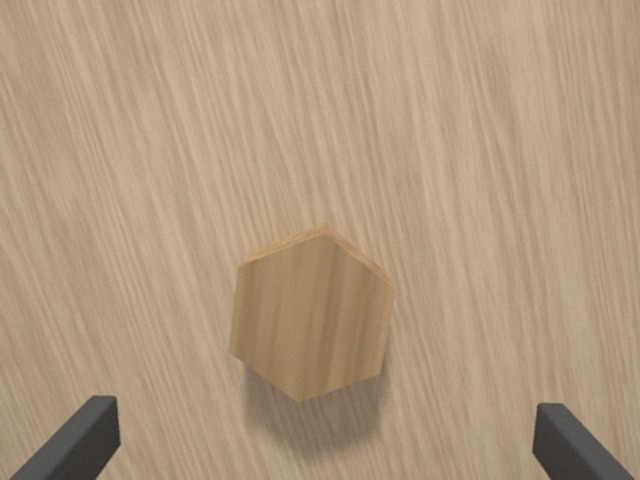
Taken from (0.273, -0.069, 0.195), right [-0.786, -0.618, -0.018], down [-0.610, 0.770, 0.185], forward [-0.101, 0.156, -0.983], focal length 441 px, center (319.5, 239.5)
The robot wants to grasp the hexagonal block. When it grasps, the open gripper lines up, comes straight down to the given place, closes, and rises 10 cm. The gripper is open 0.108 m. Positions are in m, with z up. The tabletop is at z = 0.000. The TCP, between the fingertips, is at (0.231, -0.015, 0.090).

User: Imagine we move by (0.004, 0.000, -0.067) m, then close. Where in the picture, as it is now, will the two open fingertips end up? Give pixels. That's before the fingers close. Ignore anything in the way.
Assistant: (186, 318) and (449, 322)

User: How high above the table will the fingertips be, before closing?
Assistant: 0.023 m

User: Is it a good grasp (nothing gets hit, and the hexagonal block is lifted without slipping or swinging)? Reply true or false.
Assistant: true

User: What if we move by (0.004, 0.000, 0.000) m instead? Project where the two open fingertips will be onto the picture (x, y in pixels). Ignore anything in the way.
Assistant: (107, 411) and (521, 418)

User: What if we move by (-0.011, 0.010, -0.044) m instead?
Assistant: (185, 386) and (481, 390)
